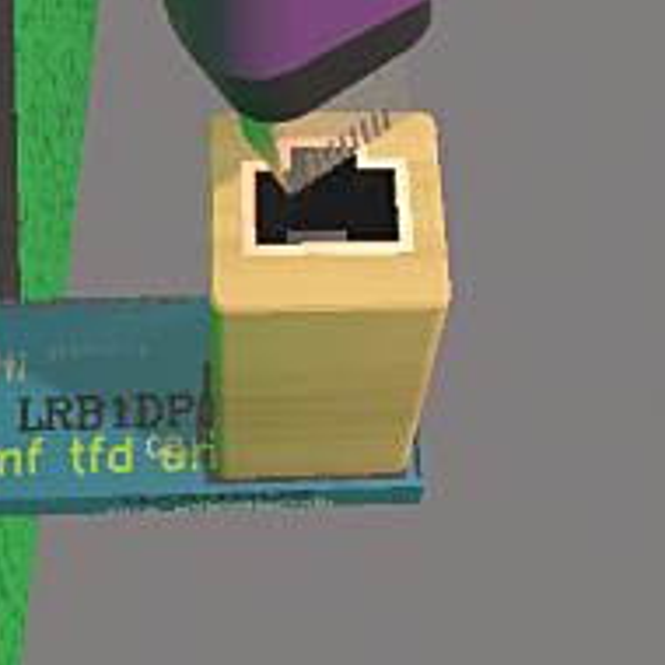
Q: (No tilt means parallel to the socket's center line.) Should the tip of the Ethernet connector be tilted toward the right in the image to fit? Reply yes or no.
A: no

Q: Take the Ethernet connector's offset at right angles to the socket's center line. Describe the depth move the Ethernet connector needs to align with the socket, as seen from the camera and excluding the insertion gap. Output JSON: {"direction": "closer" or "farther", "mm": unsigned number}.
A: {"direction": "closer", "mm": 1}

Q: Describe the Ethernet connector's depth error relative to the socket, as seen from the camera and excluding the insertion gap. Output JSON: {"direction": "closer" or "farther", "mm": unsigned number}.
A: {"direction": "farther", "mm": 1}

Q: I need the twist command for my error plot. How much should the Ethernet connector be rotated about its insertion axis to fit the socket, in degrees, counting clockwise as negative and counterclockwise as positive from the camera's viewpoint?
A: -31.4°
